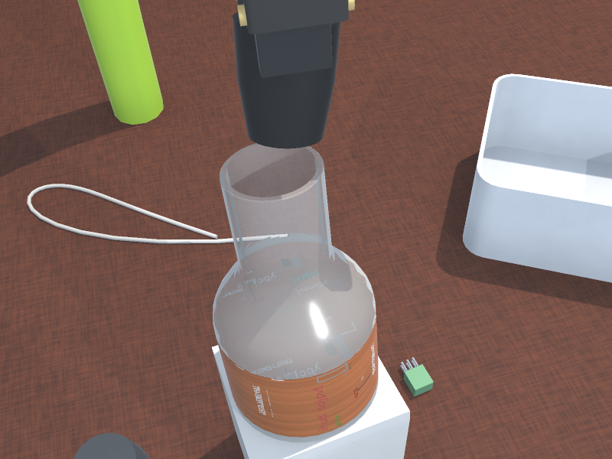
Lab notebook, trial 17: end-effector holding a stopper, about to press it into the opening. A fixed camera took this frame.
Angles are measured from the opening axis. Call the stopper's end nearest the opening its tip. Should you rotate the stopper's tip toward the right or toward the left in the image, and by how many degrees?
Toward the right, 8°
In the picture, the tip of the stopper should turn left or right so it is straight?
right
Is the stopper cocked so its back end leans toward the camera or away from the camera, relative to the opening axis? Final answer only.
Away
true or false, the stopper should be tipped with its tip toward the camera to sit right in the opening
false
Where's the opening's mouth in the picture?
[271, 168]
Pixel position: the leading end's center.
[285, 134]
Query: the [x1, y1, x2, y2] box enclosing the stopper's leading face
[248, 121, 323, 148]
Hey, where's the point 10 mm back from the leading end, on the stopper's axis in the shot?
[286, 102]
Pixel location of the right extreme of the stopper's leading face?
[323, 133]
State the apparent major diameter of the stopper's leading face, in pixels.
75
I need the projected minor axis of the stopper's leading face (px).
28
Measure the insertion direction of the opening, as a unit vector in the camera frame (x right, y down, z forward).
[0.10, 0.75, 0.65]
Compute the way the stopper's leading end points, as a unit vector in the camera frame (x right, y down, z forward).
[-0.03, 0.87, 0.49]
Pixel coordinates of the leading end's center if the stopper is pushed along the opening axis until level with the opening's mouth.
[290, 165]
